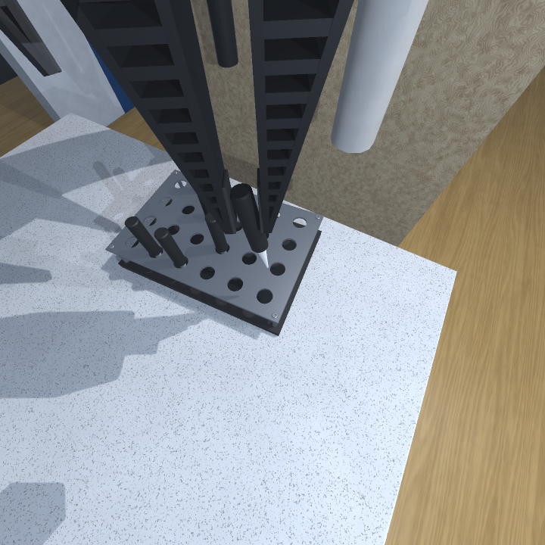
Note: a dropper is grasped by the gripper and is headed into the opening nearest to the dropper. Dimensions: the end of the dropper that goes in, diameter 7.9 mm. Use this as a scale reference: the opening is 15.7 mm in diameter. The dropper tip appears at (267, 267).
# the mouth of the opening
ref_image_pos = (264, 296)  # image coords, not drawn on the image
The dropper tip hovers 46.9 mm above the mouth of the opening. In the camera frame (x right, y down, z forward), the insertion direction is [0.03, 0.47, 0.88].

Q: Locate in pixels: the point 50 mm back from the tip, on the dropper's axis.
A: (253, 228)
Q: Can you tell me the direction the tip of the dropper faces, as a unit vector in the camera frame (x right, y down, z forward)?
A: [0.18, 0.48, 0.86]
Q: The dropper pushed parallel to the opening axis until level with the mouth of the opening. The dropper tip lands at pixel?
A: (268, 290)
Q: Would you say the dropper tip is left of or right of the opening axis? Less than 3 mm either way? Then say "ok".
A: right
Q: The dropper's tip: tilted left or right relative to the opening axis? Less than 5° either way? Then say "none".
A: right
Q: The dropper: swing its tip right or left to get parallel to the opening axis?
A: left
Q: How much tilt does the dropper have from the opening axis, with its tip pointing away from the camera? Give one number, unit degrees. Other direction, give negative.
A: -2
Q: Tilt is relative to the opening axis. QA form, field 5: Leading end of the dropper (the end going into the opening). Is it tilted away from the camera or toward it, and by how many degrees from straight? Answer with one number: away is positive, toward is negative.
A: -2°
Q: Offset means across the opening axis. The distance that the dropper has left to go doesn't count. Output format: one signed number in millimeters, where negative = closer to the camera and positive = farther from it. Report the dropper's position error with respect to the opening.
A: 6
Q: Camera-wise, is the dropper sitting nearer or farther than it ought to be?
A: farther
